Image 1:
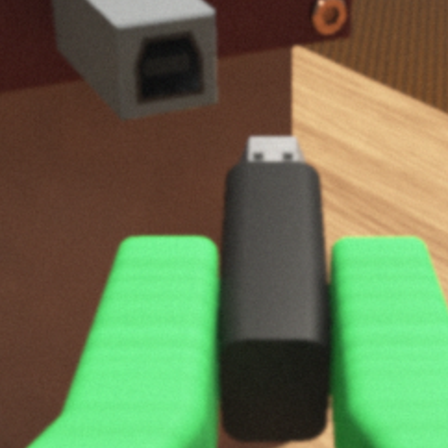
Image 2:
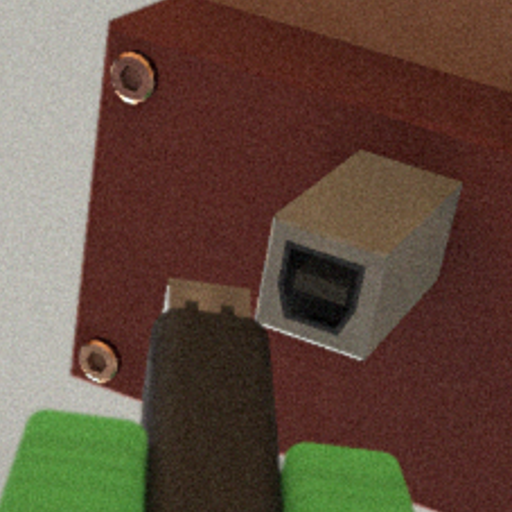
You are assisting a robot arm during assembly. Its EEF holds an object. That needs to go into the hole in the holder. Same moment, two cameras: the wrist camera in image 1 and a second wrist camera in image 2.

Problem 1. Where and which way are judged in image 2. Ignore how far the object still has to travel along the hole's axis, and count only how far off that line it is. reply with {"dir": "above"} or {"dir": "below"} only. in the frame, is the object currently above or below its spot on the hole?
{"dir": "above"}

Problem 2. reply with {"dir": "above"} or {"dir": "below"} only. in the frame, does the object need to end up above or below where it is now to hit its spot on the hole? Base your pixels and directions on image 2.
{"dir": "below"}

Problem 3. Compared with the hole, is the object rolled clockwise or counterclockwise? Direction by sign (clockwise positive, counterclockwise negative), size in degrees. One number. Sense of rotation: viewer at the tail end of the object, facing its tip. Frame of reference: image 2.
-0.4

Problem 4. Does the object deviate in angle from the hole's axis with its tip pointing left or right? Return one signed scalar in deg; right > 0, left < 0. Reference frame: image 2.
-24.7

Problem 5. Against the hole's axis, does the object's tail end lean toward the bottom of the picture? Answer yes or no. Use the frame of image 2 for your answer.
yes
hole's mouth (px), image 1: (169, 67)
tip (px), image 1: (272, 163)
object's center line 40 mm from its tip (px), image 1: (274, 349)
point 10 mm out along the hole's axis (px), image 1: (197, 93)
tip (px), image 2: (203, 316)
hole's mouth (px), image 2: (318, 290)
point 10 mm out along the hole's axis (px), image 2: (285, 320)
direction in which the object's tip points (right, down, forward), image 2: [-0.05, -0.58, 0.81]
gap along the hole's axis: 24.0 mm
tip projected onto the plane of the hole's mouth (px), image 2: (293, 243)
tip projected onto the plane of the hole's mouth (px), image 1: (198, 93)
